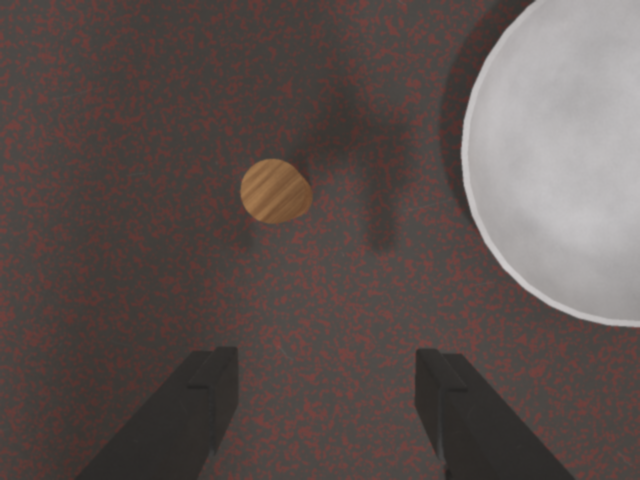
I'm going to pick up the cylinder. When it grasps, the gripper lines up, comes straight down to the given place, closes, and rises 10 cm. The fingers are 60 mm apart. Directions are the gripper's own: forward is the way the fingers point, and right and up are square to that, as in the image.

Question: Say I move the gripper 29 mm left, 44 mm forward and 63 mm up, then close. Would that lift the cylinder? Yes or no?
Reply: Yes

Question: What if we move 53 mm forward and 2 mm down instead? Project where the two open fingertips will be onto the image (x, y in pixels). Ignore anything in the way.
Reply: (262, 334) and (391, 335)

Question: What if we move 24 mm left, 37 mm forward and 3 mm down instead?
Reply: (200, 348) and (340, 349)
